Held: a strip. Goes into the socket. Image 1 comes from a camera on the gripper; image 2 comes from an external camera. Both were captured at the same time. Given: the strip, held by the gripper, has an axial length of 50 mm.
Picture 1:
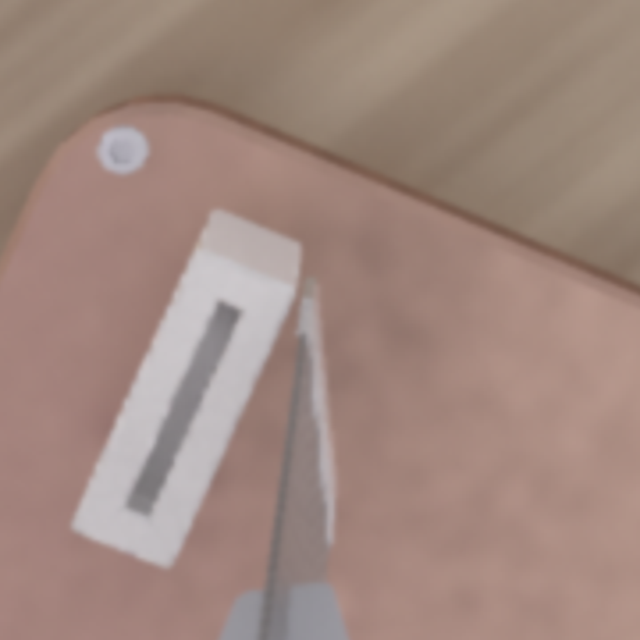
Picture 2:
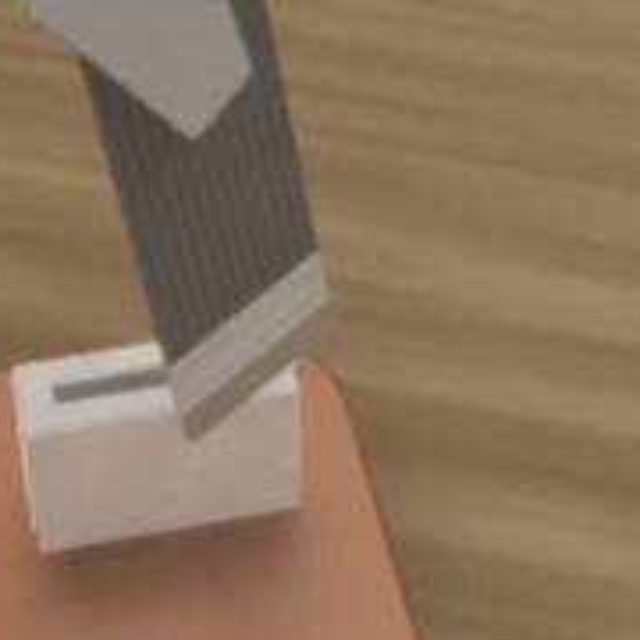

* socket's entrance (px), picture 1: [183, 410]
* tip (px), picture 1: [321, 379]
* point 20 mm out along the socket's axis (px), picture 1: [154, 502]
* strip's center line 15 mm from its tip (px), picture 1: [310, 477]
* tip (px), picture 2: [261, 383]
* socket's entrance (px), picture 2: [154, 375]
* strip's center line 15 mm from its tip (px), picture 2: [232, 266]
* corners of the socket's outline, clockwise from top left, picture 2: [52, 384], [251, 350], [256, 367], [55, 401]
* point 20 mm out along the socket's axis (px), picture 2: [143, 207]
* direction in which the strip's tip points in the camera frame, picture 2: [0.10, 0.63, 0.77]
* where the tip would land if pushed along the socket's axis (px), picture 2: [262, 430]
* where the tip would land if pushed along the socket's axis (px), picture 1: [322, 358]
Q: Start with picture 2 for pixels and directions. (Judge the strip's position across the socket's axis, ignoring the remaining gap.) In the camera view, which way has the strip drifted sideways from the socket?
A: To the right
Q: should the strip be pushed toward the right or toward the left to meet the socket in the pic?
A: toward the left
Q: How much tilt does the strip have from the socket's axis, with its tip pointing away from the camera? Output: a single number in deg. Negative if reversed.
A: +3.5
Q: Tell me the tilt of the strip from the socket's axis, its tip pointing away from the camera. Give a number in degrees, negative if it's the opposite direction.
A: +3.5
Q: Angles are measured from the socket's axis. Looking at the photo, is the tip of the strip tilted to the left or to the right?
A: To the right.
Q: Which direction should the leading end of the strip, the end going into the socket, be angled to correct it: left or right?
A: left
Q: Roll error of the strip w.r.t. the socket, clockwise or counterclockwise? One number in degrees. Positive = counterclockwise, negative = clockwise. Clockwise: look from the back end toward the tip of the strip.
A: +29.3
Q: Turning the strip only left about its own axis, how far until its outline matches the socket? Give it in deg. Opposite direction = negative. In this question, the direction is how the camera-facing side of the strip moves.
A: +29.3
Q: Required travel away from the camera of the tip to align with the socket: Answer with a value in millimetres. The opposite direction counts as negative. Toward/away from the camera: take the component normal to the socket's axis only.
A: +7
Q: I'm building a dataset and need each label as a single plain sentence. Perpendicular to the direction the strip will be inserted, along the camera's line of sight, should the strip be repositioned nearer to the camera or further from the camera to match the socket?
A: It should be repositioned further from the camera.
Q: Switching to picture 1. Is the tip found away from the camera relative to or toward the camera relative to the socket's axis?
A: toward
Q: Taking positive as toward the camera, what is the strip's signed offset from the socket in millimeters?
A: +6 mm
